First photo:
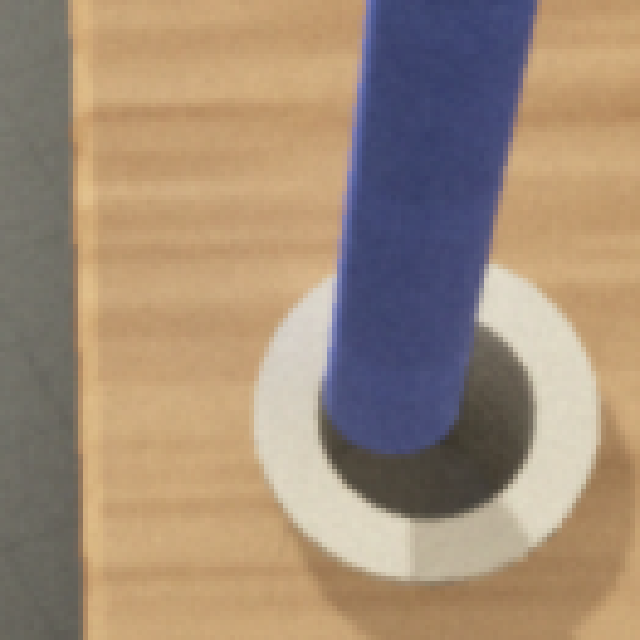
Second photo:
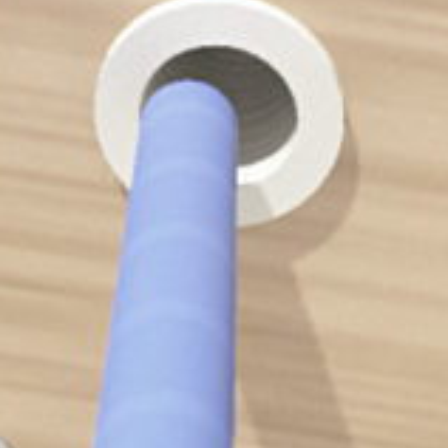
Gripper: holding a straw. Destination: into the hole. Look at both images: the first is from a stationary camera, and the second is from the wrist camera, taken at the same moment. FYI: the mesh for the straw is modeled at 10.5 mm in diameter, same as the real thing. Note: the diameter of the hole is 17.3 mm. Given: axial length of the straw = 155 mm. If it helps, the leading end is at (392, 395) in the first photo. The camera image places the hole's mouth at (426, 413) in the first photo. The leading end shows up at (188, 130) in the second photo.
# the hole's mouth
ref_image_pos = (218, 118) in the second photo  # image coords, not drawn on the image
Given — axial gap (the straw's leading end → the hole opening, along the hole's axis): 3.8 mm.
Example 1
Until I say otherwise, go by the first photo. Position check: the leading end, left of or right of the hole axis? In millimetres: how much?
3 mm left
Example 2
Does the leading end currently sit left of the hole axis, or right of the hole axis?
Left
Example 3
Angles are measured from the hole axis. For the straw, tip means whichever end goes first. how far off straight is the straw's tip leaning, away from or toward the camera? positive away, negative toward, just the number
-13.3°
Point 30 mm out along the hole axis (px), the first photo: (459, 262)
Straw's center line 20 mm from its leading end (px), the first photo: (416, 237)
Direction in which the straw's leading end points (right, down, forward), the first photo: [-0.04, 0.39, 0.92]
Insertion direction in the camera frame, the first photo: [-0.01, 0.17, 0.99]
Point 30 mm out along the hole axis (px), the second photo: (194, 269)
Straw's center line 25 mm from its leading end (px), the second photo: (183, 204)
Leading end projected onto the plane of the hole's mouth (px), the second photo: (191, 112)
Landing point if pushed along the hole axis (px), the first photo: (389, 412)
